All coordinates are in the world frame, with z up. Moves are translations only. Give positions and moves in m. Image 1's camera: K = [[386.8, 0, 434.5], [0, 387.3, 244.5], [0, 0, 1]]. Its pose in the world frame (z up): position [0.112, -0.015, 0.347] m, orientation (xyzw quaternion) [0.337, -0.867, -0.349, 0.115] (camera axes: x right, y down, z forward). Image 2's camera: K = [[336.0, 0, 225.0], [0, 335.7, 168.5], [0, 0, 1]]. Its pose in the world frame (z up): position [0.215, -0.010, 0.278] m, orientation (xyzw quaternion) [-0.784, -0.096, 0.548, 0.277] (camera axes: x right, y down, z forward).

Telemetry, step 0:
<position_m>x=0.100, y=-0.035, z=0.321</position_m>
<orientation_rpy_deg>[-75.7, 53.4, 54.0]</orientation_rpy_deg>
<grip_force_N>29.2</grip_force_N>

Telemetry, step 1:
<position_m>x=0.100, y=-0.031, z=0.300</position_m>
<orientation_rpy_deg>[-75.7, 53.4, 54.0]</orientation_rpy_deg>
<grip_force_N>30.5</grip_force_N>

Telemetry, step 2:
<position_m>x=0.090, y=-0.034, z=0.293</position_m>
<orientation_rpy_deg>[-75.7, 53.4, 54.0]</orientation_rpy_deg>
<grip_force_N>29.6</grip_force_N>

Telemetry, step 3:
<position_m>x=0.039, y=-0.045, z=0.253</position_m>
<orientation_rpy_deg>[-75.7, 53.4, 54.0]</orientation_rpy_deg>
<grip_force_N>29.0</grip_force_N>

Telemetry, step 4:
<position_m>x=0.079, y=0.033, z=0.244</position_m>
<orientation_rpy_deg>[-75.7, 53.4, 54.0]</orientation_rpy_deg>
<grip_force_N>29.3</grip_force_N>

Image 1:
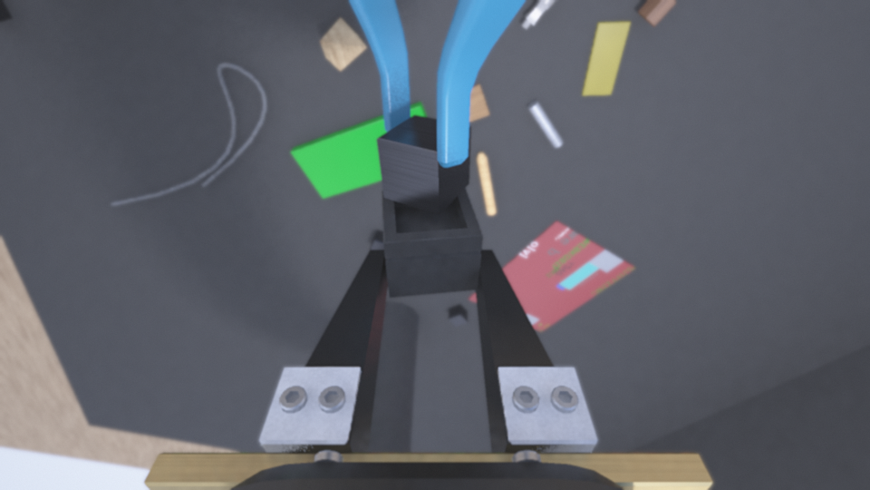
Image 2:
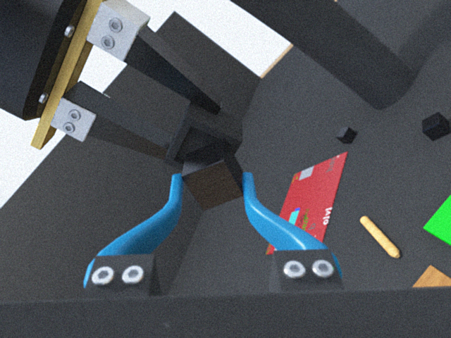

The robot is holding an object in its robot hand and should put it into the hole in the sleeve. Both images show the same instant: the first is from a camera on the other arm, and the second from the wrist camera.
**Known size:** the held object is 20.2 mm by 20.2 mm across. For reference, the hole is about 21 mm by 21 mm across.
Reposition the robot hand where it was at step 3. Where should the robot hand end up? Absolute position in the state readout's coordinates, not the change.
x=0.039, y=-0.045, z=0.253
